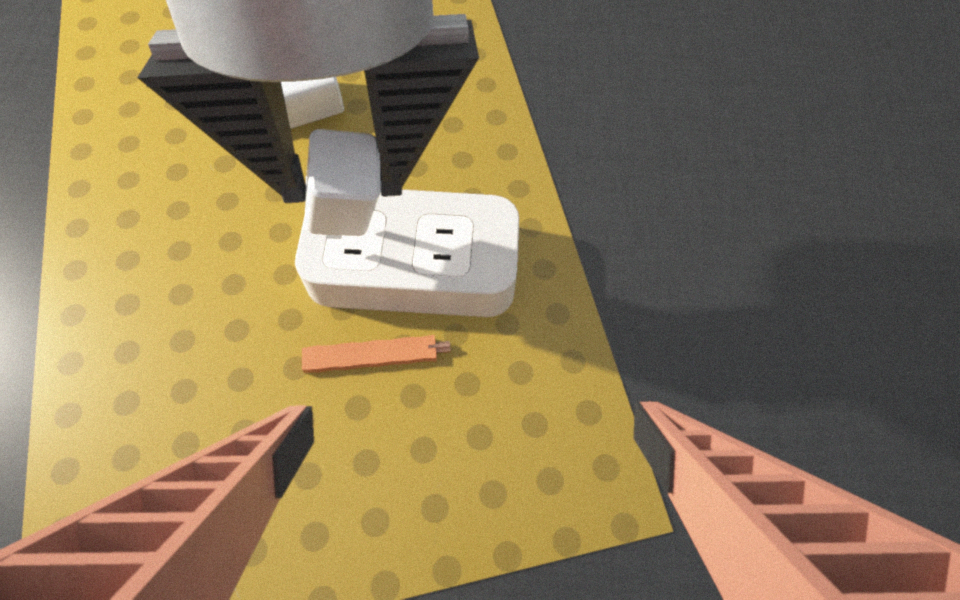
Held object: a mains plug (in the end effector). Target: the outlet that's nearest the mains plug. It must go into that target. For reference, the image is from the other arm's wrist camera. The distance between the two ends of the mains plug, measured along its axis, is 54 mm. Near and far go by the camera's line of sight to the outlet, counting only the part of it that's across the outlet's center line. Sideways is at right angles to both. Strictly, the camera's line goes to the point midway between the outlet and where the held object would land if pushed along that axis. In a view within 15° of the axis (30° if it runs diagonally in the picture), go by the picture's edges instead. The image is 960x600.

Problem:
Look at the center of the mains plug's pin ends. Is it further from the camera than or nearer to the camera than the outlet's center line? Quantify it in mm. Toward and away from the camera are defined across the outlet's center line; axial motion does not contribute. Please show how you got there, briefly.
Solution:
Leading end at [333, 223], outlet at [355, 238]
Gap along the axis ≈ 9.6 mm
Pushed straight in, it lands at [337, 235]
Its miss has a component of 7.8 px further from the camera
Scale that way ≈ 1.99 px/mm
Offset = 7.8 / 1.99 = 3.9 mm
So: 3.9 mm further

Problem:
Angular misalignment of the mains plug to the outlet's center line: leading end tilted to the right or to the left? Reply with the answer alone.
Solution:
left

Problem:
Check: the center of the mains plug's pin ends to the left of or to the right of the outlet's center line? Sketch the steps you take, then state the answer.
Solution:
Leading end at [333, 223], outlet at [355, 238]
Gap along the axis ≈ 9.6 mm
Pushed straight in, it lands at [337, 235]
Its miss has a component of 15.6 px to the left
Scale that way ≈ 2.39 px/mm
Offset = 15.6 / 2.39 = 6.5 mm
So: left

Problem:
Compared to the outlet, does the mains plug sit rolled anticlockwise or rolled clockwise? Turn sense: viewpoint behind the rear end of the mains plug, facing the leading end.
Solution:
anticlockwise

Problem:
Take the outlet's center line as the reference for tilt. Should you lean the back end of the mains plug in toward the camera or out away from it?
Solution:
away

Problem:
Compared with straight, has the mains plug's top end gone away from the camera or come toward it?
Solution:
Toward
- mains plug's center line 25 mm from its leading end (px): [338, 198]
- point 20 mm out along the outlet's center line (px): [347, 212]
